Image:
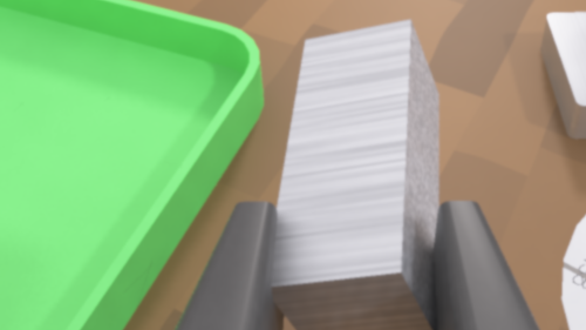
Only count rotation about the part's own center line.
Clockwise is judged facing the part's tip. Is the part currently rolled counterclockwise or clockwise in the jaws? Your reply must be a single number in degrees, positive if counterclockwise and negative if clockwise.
-18
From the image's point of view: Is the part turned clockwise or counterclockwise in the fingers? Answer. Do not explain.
Counterclockwise
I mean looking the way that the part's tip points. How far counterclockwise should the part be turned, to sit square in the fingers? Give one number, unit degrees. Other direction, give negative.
-18
